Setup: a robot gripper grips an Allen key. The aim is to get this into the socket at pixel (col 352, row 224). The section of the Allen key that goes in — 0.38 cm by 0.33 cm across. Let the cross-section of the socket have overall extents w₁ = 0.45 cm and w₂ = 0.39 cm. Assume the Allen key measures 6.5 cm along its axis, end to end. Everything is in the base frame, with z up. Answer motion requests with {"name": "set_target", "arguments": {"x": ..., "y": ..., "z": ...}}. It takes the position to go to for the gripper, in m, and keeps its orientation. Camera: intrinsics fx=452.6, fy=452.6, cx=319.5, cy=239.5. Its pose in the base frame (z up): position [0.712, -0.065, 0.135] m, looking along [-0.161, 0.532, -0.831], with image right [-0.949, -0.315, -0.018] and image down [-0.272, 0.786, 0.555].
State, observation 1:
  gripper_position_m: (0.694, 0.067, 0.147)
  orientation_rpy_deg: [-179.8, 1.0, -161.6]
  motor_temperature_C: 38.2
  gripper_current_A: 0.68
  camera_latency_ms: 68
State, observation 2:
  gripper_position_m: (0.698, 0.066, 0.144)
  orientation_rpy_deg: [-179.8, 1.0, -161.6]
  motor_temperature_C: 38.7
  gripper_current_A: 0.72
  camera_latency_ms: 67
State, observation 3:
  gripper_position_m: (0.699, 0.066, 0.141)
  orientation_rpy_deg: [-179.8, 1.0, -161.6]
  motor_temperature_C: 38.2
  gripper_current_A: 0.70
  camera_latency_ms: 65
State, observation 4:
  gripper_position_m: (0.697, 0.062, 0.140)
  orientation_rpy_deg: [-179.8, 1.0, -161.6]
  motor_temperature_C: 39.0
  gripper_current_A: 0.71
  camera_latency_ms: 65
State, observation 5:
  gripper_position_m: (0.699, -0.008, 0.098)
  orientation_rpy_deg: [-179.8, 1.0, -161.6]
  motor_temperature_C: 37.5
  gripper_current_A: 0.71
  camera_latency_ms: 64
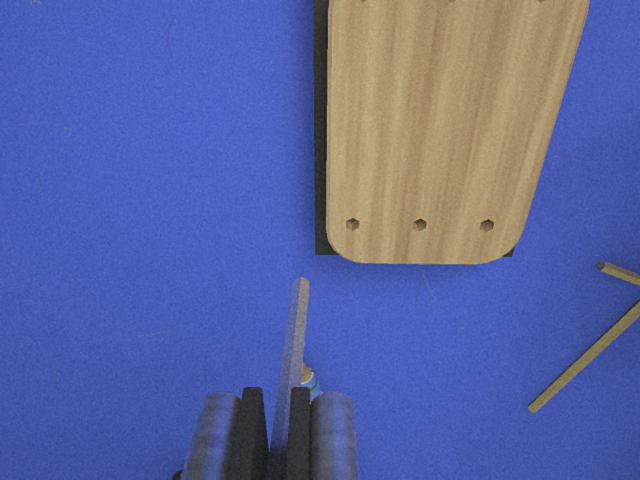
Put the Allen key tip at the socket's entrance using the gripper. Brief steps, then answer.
Now at (0.699, -0.008, 0.098)
Move by (-0.015, 0.006, -0.040)
x: 0.699 - 0.015 = 0.684
y: -0.008 + 0.006 = -0.002
z: 0.098 - 0.040 = 0.058
Final answer: {"name": "set_target", "arguments": {"x": 0.684, "y": -0.002, "z": 0.058}}

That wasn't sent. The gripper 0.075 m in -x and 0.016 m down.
{"name": "set_target", "arguments": {"x": 0.624, "y": -0.008, "z": 0.082}}

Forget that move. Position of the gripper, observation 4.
(0.697, 0.062, 0.140)
